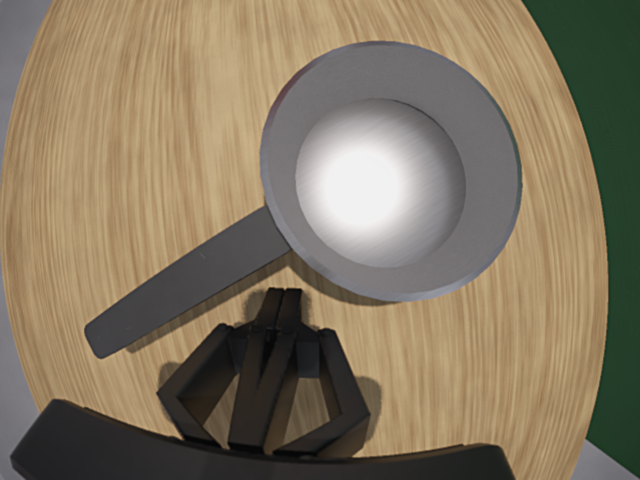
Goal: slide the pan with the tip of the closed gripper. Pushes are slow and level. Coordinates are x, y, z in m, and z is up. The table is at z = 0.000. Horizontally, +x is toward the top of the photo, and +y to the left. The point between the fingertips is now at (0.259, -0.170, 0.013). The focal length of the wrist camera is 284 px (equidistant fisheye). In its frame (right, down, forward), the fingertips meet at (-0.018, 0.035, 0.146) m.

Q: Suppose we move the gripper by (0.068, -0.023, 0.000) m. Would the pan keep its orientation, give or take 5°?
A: No

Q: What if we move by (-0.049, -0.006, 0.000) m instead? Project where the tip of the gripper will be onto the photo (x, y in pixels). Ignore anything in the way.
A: (298, 389)

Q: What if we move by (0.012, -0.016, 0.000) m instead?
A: (316, 285)

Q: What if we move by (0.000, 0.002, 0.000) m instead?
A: (282, 306)

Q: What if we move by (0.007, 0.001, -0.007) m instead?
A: (286, 291)
